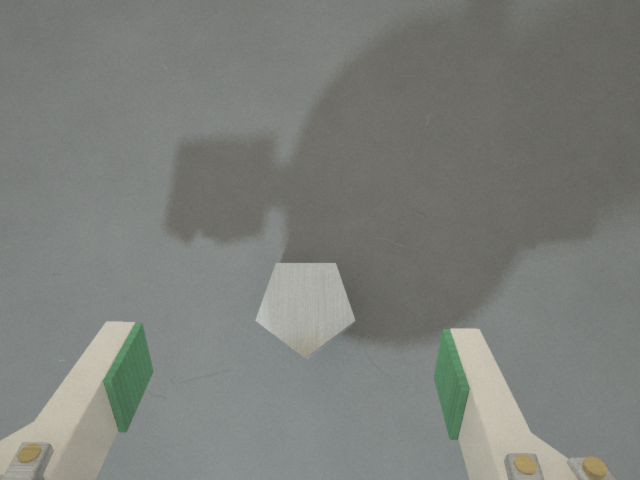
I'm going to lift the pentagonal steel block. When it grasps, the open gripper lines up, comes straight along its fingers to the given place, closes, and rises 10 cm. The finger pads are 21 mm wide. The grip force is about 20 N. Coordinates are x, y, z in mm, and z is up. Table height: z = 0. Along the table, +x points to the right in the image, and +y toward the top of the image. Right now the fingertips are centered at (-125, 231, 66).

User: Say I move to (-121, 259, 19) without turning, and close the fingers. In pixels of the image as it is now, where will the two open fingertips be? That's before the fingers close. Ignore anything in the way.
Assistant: (202, 286) and (417, 290)

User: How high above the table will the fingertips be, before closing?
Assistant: 19 mm

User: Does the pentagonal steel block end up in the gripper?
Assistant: Yes.

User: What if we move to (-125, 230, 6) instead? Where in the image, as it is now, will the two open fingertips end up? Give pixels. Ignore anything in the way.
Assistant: (196, 355) and (406, 359)

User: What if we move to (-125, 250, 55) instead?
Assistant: (165, 292) and (426, 297)

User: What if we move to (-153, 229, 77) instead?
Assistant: (42, 353) and (353, 360)

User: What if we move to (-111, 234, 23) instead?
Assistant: (220, 342) and (446, 347)
